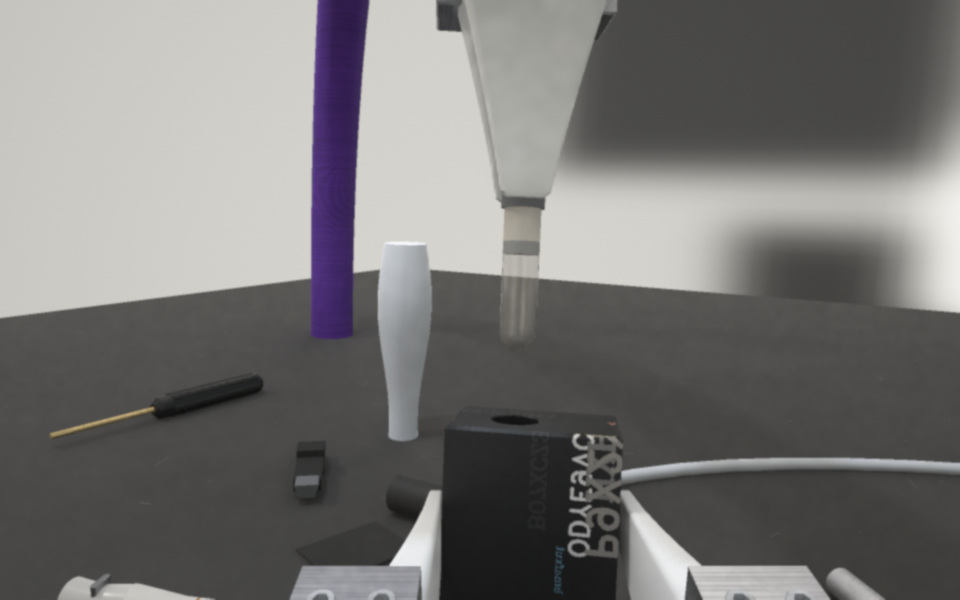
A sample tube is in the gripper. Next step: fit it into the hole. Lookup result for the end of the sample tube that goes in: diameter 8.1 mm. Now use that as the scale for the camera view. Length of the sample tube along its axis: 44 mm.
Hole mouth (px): (515, 419)
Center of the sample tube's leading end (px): (517, 350)
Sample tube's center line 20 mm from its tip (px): (520, 260)
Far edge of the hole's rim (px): (515, 414)
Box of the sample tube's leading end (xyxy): [508, 349, 525, 351]
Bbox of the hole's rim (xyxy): [491, 414, 539, 424]
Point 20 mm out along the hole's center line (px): (519, 327)
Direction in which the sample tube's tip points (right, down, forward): [-0.04, 1.00, 0.03]
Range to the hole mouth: 14.4 cm
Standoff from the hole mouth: 14.5 mm
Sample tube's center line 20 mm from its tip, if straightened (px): (520, 260)
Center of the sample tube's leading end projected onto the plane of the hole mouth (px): (514, 414)
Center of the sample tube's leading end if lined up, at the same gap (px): (518, 352)

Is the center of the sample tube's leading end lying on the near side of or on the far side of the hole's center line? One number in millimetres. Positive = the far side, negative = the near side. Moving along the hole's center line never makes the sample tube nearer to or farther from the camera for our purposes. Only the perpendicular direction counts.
5.3

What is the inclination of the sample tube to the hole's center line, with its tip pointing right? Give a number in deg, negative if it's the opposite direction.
0

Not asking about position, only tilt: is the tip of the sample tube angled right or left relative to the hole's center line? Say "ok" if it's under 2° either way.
ok
